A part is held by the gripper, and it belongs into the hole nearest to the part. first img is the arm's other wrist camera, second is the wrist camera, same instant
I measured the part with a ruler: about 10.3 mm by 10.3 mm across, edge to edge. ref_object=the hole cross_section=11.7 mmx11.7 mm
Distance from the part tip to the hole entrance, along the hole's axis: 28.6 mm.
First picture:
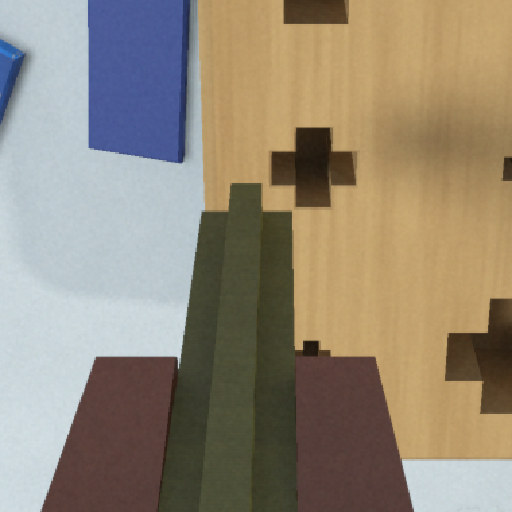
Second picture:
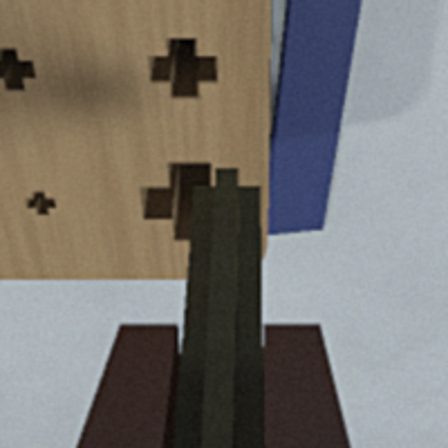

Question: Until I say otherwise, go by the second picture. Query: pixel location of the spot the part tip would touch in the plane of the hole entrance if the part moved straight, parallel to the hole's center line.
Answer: [231, 93]
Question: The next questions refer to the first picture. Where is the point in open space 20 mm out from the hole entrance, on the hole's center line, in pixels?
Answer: [317, 230]
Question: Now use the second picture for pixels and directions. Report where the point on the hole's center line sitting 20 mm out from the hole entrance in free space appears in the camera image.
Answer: [175, 136]
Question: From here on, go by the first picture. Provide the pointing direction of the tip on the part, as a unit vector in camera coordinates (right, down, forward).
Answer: [0.00, -0.47, 0.88]
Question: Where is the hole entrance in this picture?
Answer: [313, 169]
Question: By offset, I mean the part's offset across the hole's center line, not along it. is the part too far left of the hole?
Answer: yes
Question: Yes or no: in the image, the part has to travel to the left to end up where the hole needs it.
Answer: No
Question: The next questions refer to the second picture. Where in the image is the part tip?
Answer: [227, 194]
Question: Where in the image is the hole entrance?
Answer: [183, 69]
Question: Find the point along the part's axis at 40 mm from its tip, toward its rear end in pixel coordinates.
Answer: [220, 401]
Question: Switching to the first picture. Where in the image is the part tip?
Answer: [247, 225]
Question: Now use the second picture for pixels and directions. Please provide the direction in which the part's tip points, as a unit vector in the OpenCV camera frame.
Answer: [0.00, -0.70, 0.71]
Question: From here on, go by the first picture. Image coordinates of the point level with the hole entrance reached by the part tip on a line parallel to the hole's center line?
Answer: [252, 136]
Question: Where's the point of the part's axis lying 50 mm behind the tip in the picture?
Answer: [230, 493]
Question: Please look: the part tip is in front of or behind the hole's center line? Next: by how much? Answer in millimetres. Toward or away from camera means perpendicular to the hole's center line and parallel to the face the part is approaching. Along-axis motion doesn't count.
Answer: in front, 4.7 mm
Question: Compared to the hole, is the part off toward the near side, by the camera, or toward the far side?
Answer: Toward the near side, 4.7 mm.
